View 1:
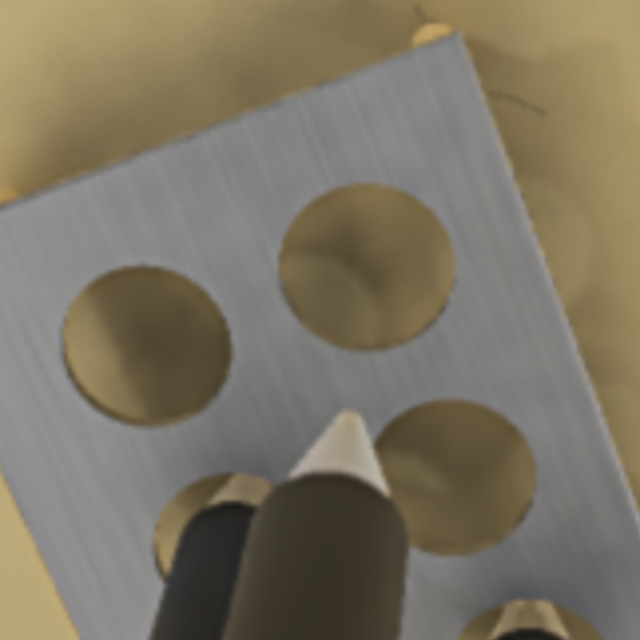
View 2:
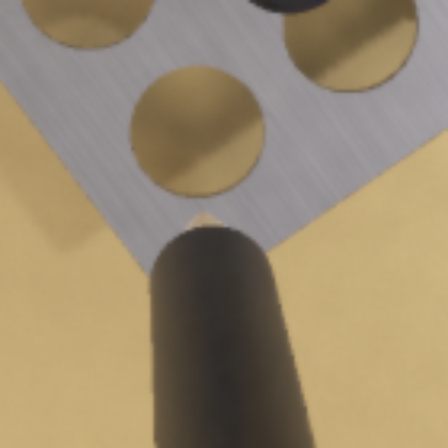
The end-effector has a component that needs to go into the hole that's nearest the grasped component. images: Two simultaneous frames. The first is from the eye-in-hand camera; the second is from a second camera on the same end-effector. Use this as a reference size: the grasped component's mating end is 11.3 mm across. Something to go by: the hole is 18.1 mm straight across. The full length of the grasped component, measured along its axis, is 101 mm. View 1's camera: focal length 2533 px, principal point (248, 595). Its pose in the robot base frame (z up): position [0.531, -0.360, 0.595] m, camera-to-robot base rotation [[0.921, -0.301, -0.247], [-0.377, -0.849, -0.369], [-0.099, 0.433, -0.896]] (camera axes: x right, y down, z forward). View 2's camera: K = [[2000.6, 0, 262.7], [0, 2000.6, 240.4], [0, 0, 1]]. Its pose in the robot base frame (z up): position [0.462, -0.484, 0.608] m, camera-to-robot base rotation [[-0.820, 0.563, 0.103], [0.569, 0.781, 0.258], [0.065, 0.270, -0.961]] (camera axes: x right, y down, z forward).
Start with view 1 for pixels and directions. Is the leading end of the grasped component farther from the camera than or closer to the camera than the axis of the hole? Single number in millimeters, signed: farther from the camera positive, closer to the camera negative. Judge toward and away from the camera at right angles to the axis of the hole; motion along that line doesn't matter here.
-0.5

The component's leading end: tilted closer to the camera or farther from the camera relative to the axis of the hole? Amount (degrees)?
0.3° closer

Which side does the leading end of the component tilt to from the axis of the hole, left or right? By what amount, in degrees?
0.0°
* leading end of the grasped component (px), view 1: (349, 422)
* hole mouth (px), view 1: (366, 269)
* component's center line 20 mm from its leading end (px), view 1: (333, 517)
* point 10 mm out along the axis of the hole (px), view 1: (360, 301)
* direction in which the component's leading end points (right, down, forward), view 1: [0.10, -0.44, 0.89]
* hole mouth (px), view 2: (197, 132)
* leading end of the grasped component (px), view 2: (203, 221)
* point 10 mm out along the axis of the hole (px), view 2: (200, 149)
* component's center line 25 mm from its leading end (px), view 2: (211, 285)
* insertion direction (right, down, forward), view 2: [-0.06, -0.27, 0.96]
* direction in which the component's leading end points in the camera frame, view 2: [-0.06, -0.26, 0.96]
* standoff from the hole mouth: 43.1 mm
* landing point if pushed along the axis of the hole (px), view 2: (191, 137)
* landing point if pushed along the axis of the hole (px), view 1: (376, 265)
